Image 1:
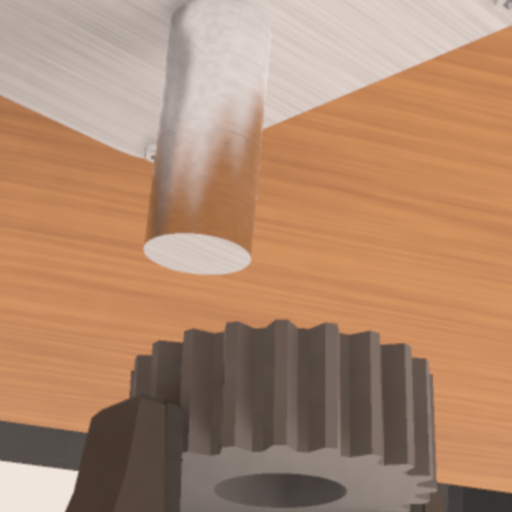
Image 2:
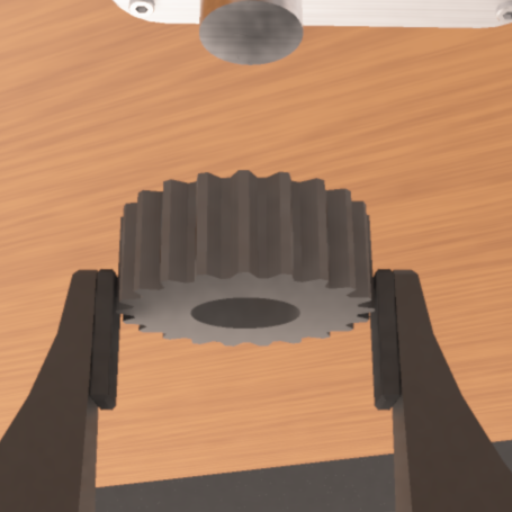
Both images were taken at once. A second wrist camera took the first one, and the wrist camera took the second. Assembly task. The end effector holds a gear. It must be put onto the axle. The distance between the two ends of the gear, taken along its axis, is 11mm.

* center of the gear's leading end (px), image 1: (281, 378)
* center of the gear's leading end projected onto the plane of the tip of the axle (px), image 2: (245, 105)
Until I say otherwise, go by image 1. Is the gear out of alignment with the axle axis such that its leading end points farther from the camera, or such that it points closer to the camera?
farther
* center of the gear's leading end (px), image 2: (245, 221)
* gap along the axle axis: 16.3 mm
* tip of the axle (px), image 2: (251, 34)
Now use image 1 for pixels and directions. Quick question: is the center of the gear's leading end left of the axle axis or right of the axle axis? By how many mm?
right, 9.8 mm
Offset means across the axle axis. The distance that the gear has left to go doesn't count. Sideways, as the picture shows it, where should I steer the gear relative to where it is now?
Further left
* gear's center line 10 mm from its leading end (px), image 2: (245, 302)
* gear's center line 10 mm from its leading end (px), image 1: (280, 477)
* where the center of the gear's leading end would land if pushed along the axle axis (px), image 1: (293, 224)
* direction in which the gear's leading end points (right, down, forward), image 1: [0.01, -0.93, 0.38]
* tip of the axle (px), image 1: (197, 254)
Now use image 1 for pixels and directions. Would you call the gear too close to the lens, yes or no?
Yes
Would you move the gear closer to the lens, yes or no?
No
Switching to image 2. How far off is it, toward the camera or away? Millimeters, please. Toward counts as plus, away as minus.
-14.6 mm
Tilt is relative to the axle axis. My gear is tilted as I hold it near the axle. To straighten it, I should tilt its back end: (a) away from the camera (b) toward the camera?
b
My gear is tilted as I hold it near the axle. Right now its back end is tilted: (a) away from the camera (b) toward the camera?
a
